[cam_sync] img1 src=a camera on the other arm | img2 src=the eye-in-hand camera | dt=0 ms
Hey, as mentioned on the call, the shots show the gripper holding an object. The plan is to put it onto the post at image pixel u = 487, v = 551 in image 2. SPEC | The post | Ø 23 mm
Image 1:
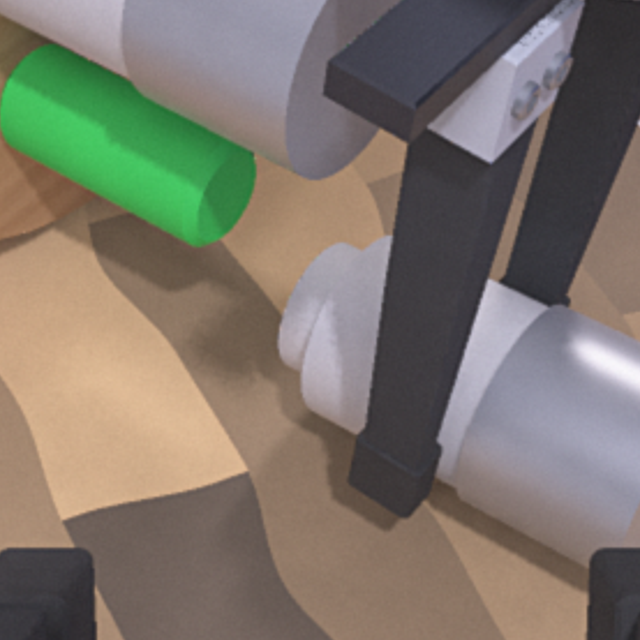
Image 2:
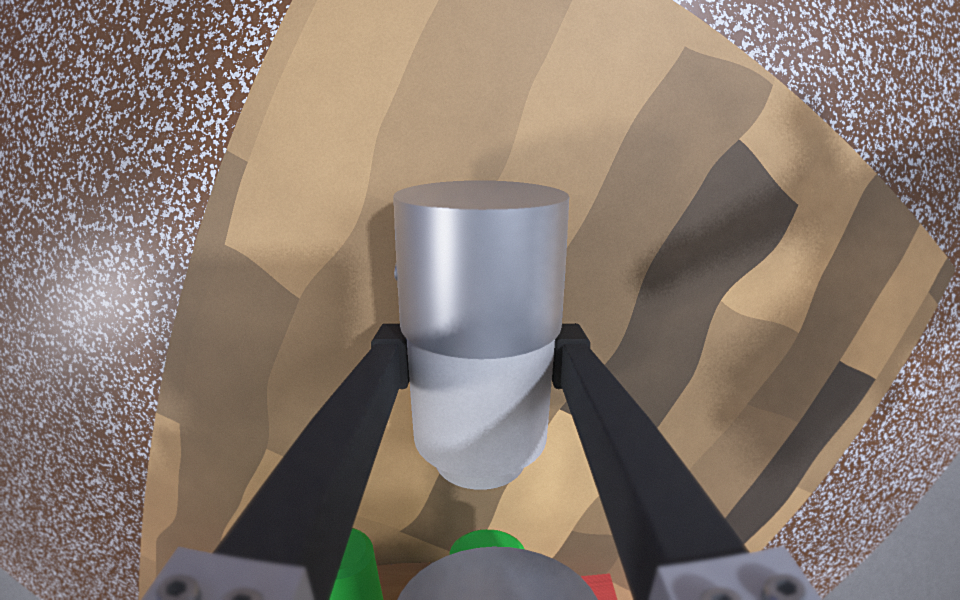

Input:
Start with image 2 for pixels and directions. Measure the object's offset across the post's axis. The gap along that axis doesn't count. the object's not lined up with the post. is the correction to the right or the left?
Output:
to the right

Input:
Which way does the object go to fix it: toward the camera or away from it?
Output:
Toward the camera, 18 mm.

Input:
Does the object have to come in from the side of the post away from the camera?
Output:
Yes

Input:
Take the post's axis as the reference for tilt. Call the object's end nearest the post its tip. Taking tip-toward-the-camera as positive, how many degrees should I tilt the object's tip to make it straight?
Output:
2 degrees

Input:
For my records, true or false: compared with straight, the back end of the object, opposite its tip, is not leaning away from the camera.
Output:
True

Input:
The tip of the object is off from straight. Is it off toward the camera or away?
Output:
away
